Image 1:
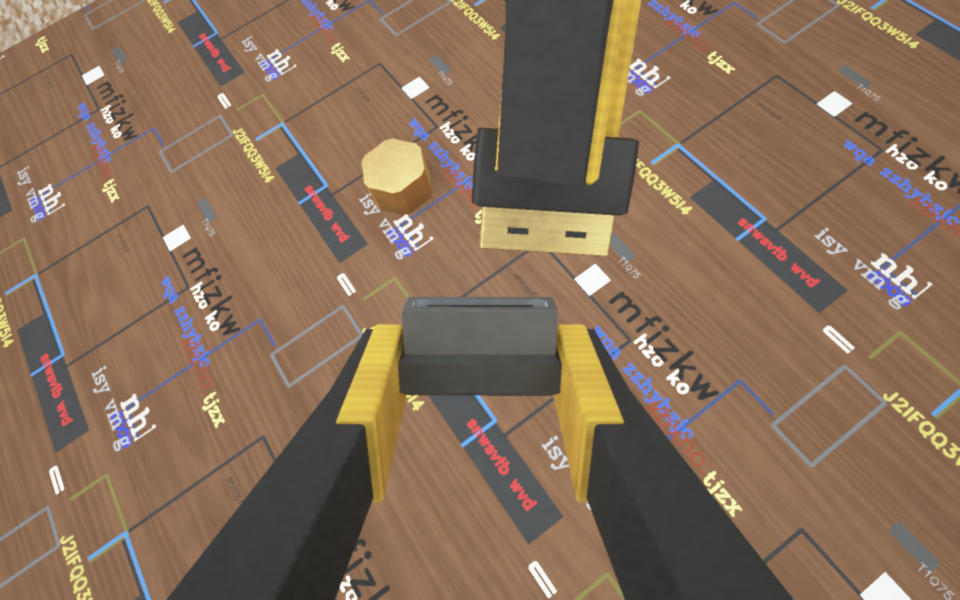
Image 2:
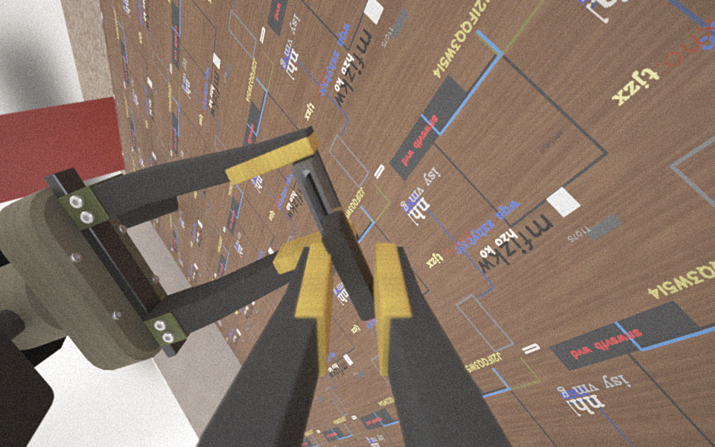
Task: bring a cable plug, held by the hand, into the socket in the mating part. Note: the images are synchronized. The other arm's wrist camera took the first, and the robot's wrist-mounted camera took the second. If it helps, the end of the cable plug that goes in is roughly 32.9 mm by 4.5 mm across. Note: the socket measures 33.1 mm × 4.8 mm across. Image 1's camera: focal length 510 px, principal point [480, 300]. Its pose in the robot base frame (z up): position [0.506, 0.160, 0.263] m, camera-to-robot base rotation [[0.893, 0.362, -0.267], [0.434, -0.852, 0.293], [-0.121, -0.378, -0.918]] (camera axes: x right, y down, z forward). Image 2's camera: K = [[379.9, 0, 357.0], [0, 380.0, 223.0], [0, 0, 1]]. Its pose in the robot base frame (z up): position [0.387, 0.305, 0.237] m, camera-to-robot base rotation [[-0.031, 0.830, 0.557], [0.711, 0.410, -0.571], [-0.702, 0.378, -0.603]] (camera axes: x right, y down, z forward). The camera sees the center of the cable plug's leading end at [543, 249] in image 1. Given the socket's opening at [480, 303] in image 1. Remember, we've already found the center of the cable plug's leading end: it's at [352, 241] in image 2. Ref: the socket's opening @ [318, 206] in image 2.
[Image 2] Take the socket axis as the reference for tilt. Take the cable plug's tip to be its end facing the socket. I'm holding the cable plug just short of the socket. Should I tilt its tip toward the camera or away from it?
Away from the camera.
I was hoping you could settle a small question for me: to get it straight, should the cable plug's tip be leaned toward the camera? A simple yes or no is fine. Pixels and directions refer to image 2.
No
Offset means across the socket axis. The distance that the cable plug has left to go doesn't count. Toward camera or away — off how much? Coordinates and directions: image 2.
9.9 mm away from the camera.
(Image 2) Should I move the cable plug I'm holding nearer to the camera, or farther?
I should move it nearer.
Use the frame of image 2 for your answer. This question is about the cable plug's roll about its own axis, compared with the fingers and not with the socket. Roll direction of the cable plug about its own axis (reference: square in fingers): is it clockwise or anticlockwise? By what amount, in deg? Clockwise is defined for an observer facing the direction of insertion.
anticlockwise, 22.4°
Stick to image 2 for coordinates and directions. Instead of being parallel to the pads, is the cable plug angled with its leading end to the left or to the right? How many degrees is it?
0.0°
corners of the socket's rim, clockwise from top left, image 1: [414, 299], [545, 299], [548, 306], [411, 306]
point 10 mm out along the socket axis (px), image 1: [480, 264]
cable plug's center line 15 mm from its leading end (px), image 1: [550, 191]
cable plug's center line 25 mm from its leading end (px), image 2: [352, 273]
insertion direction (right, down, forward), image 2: [-0.02, -0.34, 0.94]
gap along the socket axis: 11.1 mm
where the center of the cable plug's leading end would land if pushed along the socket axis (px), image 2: [352, 231]
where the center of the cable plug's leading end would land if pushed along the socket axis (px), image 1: [541, 290]
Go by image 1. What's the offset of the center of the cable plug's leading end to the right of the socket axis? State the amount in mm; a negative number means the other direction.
+15.6
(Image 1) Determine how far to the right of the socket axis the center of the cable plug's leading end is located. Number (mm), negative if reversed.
+15.6
